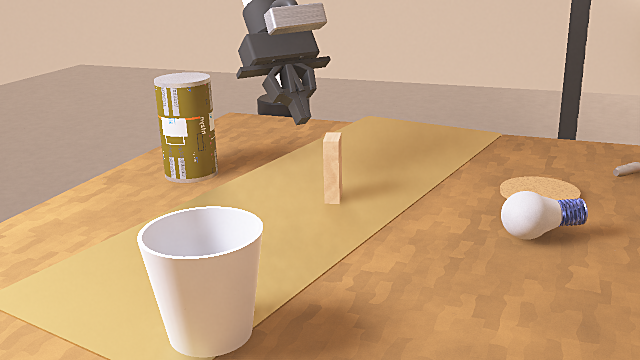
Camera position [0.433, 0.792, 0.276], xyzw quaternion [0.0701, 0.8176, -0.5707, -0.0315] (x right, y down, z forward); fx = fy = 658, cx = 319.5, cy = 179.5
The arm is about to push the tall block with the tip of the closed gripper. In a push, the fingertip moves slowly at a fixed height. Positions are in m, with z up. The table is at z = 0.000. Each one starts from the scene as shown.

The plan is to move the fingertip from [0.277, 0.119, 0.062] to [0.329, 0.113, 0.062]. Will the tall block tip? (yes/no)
yes

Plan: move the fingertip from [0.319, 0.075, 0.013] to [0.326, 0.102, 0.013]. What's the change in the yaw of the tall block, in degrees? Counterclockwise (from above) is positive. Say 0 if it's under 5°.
22

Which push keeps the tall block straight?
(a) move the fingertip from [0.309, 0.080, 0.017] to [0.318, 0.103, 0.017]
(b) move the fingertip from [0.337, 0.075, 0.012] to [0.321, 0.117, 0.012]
(a)
